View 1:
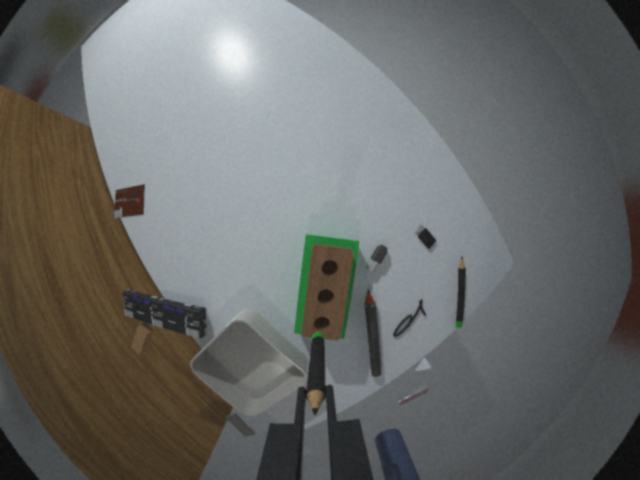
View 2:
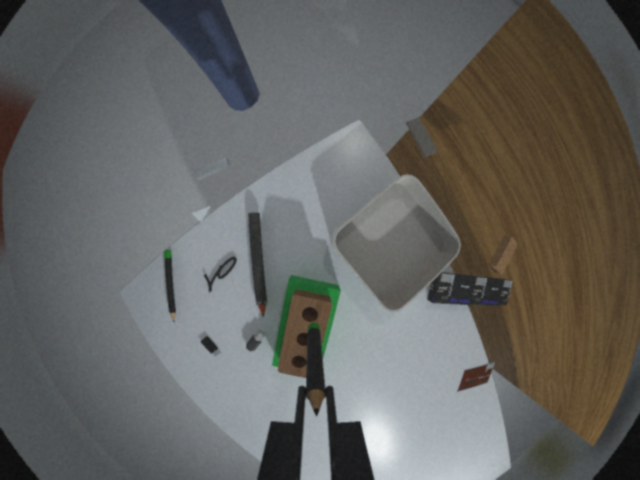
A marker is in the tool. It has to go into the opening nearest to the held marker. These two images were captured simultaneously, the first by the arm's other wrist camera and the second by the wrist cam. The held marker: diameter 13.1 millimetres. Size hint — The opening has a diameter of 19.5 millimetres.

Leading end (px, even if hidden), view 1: (318, 337)
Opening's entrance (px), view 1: (322, 323)
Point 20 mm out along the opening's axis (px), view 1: (322, 330)
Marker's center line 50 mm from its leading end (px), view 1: (317, 359)
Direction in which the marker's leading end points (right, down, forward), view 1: [0.02, 0.05, 1.00]
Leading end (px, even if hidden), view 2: (313, 327)
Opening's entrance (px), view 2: (309, 314)
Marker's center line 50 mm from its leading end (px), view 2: (314, 353)
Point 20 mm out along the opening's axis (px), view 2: (309, 320)
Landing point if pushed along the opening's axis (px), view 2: (314, 315)
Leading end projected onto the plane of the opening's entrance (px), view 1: (317, 323)
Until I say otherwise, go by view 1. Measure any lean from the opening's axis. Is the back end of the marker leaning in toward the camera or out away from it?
toward
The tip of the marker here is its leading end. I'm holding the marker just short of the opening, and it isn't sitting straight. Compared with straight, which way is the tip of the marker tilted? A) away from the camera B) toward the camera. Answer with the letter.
A
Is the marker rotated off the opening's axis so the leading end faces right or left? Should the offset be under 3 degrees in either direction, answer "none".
none
